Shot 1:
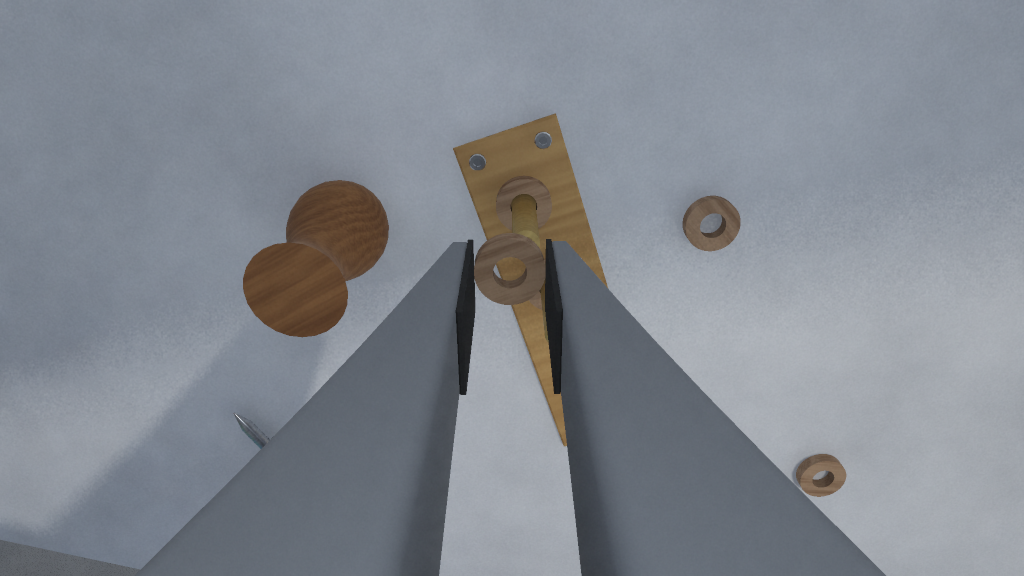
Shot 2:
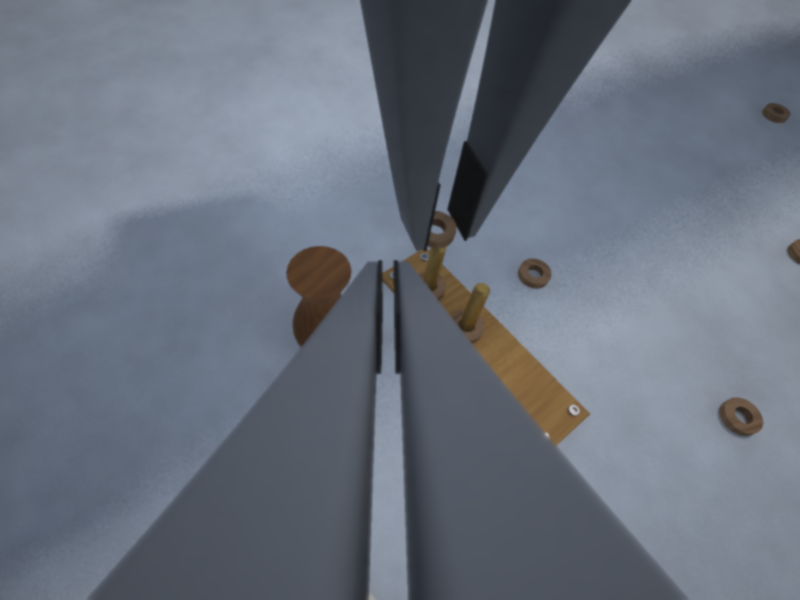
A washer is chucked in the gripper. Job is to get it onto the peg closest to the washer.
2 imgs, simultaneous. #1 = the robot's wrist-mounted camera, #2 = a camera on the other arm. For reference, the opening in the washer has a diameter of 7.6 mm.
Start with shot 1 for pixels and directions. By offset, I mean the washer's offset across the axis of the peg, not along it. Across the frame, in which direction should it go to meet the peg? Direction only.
right
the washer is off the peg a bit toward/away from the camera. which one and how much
away, 0.8 mm
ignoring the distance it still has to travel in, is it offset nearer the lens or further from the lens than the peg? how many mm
further from the lens, 0.8 mm
